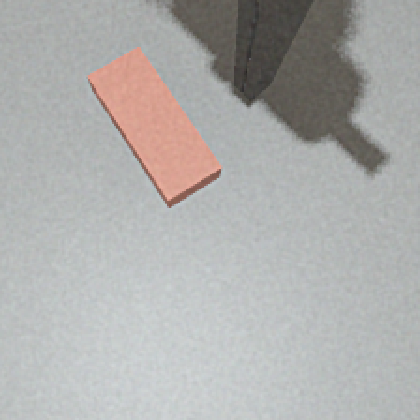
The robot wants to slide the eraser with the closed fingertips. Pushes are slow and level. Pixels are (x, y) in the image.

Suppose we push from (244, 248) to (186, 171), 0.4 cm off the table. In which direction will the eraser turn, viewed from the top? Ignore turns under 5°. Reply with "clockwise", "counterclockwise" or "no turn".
no turn
